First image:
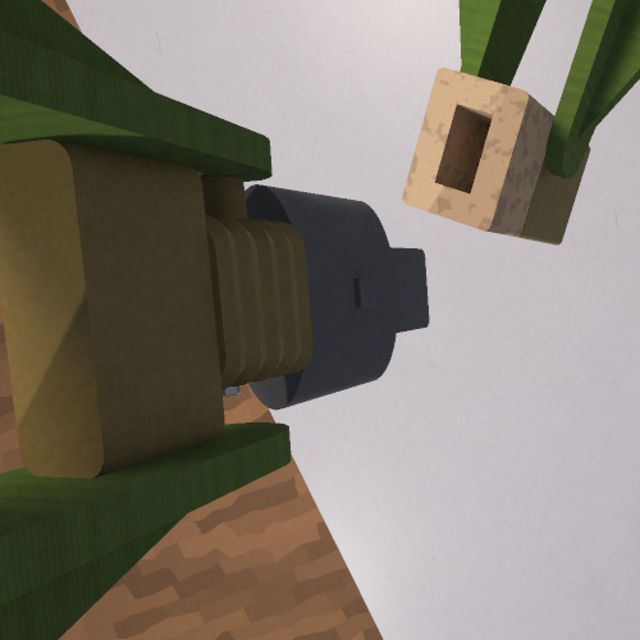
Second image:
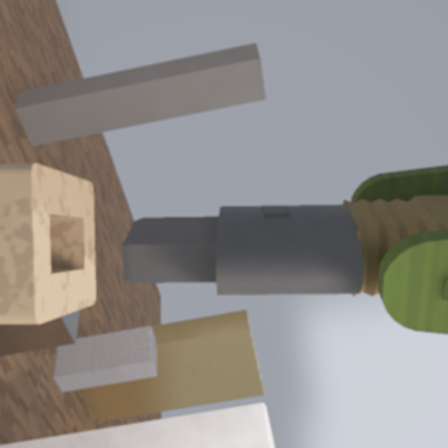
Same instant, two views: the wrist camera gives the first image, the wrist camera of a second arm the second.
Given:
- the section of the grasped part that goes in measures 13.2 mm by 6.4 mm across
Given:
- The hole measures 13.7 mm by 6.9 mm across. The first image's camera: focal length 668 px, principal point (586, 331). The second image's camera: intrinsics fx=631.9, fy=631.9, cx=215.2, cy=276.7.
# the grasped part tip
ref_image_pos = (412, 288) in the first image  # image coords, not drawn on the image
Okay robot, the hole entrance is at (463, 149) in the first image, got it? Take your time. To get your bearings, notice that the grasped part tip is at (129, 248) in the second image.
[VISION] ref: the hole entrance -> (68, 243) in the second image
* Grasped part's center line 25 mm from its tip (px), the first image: (321, 295)
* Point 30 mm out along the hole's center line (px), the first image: (365, 102)
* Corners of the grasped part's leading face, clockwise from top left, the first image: (395, 255), (425, 253), (429, 321), (399, 322)
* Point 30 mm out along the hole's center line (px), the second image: (311, 241)
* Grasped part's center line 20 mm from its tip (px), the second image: (251, 247)
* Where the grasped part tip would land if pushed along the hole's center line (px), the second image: (116, 249)
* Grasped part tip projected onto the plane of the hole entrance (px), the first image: (418, 288)
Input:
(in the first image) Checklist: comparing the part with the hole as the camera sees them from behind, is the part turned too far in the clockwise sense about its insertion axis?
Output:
No
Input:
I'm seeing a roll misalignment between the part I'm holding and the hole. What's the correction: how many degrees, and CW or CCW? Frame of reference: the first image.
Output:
20.7° CW
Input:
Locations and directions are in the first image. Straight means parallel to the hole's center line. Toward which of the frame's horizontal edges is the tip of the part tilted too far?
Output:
Toward the top edge
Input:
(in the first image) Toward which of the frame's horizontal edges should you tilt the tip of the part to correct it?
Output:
Toward the bottom edge
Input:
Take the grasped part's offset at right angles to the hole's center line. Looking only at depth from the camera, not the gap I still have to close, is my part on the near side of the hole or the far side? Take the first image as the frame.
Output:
It's on the far side.
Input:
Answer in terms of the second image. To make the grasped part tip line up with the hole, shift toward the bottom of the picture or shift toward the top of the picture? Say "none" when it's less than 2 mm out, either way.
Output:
none
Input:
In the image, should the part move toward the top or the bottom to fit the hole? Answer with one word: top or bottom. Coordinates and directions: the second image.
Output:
top
